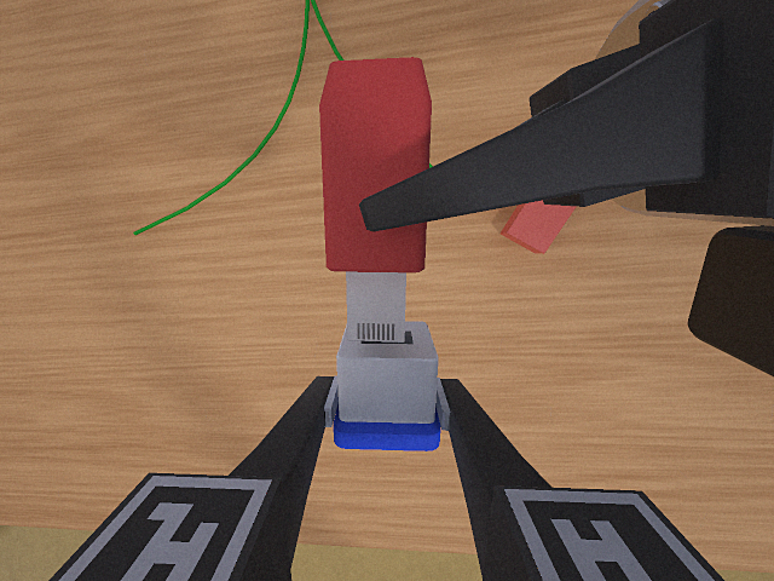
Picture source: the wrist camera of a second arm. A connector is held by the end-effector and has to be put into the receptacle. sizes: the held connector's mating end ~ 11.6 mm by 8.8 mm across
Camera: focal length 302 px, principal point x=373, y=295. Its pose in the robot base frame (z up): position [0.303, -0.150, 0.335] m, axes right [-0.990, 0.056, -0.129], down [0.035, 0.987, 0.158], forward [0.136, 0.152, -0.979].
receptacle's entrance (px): x=387, y=337
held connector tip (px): x=377, y=335
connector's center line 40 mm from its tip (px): x=377, y=128
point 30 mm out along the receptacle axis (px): x=388, y=208
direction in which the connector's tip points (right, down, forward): [0.00, 0.97, 0.26]
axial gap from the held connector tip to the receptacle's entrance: 4 mm
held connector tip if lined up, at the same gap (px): x=387, y=321
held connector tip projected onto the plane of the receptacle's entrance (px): x=377, y=352
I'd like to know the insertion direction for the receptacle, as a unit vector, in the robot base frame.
[0.07, 0.99, -0.14]
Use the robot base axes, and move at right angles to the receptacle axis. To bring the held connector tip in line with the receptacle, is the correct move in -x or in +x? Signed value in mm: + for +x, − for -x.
-2
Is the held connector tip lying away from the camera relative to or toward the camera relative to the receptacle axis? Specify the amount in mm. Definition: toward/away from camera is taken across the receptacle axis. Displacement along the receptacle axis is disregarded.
toward, 8 mm
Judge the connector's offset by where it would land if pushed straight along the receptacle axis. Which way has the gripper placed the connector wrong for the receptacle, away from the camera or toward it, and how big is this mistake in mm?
Toward the camera, 8 mm.
